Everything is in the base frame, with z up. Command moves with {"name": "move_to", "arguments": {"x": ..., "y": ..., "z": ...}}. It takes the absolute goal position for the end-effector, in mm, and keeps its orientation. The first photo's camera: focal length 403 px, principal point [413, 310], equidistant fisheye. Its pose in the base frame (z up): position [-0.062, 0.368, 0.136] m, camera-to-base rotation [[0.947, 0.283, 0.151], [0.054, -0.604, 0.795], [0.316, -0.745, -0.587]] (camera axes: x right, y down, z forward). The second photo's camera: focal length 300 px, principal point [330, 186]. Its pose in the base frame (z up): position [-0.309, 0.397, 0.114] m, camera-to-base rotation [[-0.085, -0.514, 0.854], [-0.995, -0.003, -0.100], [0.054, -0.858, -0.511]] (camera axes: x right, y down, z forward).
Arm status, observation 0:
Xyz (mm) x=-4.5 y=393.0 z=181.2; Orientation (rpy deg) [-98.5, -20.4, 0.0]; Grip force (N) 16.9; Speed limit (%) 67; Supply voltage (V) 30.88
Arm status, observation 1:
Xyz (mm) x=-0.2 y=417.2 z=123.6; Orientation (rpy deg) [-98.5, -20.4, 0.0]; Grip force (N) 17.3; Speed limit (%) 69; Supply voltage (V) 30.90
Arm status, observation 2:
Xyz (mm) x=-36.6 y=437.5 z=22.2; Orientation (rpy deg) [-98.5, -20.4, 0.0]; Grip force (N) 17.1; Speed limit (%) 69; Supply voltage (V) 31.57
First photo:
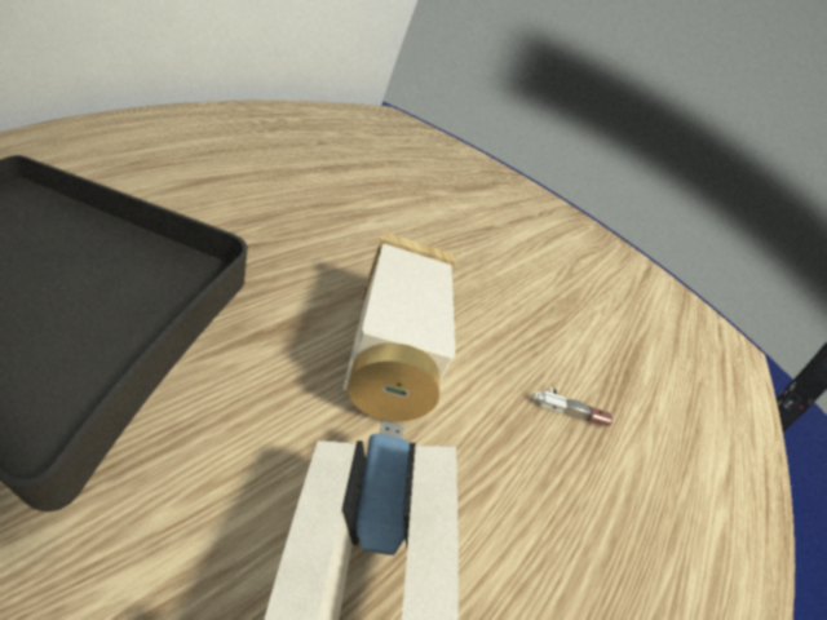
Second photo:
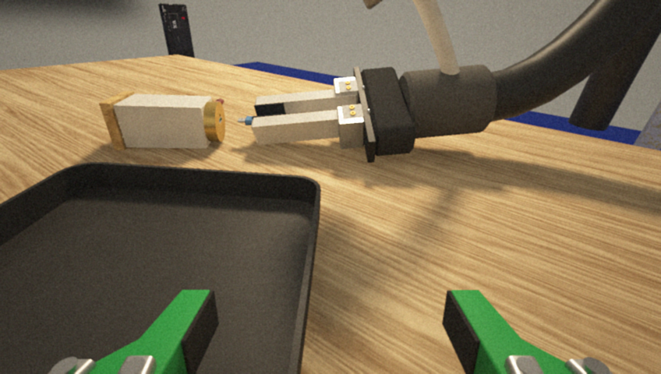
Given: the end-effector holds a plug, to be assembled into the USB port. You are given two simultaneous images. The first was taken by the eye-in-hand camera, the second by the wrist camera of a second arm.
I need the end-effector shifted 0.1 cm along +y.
{"name": "move_to", "arguments": {"x": -36.6, "y": 438.5, "z": 22.2}}

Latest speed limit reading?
69%
